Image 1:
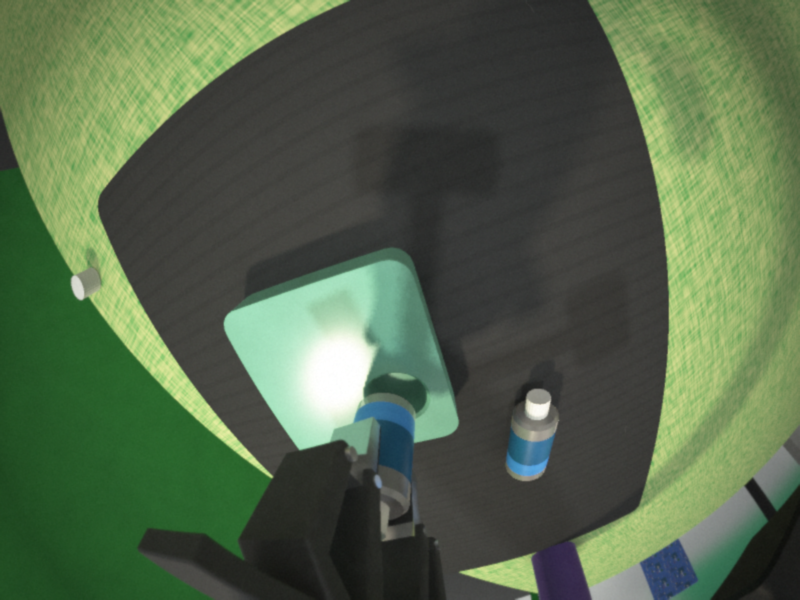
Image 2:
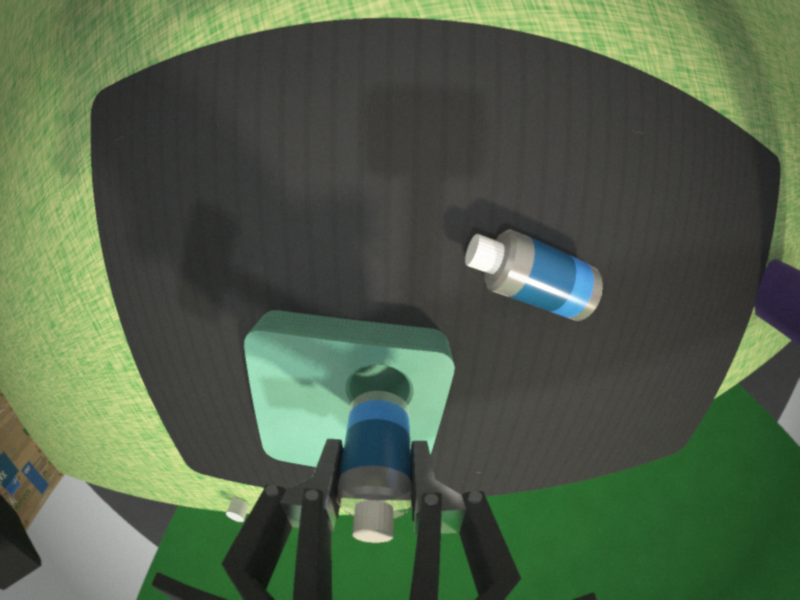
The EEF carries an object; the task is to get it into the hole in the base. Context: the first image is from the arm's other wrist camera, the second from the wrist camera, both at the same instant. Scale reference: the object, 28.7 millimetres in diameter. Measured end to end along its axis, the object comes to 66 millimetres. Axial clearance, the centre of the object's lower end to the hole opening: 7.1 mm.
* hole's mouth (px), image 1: (396, 399)
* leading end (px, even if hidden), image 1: (386, 411)
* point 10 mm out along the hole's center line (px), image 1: (396, 412)
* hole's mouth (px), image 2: (379, 391)
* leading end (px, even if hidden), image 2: (379, 409)
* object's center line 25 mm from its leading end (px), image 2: (377, 449)
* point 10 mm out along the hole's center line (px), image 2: (378, 404)
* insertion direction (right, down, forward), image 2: [0.00, -0.40, 0.92]
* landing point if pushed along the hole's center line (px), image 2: (380, 399)
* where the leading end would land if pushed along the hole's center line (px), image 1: (387, 402)

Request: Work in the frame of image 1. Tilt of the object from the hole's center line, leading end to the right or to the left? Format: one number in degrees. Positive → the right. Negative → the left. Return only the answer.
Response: 3

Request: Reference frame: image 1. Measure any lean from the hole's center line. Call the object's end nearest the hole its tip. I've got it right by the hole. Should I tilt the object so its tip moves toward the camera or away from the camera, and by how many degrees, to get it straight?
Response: Tip away from the camera, 2°

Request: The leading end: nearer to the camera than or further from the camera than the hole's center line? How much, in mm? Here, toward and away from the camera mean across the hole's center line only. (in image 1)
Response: 3 mm further

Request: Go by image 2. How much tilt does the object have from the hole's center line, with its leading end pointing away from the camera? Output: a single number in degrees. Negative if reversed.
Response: -3

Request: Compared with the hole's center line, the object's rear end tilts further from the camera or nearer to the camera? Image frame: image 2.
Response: further
